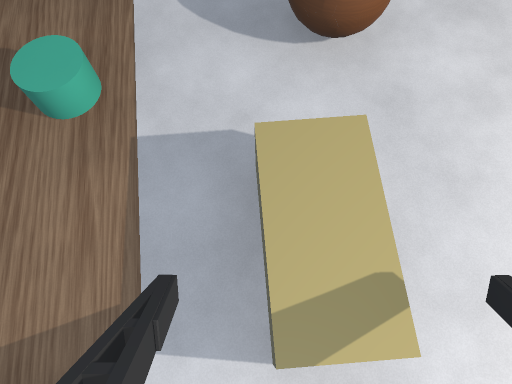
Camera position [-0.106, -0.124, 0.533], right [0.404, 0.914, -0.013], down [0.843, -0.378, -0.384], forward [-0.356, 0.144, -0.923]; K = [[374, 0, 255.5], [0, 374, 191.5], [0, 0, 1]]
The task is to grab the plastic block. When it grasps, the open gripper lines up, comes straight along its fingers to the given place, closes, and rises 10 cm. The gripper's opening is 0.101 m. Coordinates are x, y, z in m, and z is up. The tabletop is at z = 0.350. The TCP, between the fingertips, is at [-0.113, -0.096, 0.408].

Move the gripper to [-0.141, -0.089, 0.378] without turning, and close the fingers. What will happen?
It's held firmly, and lifts cleanly.

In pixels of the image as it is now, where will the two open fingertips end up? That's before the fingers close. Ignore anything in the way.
[186, 229] and [421, 229]

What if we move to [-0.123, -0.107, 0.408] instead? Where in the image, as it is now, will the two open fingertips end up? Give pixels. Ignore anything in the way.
[137, 272] and [440, 272]

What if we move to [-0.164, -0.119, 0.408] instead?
[74, 184] and [349, 184]
